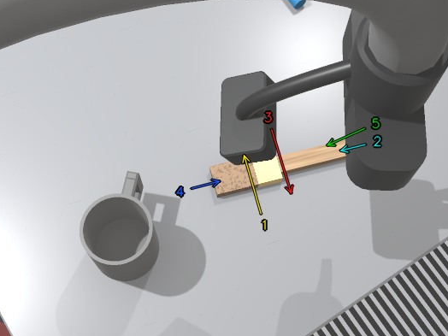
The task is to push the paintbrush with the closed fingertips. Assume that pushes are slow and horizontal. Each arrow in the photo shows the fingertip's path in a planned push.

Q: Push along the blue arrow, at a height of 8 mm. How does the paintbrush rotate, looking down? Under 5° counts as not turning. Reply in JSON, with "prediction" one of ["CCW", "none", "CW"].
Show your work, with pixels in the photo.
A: The push goes from [191, 188] to [219, 181].
In the photo, it goes mostly right.
The center of mass is at [275, 166].
The push's line passes through the center of mass.
Pushing right, through the center of mass, slides it with almost no turn.
Answer: {"prediction": "none"}
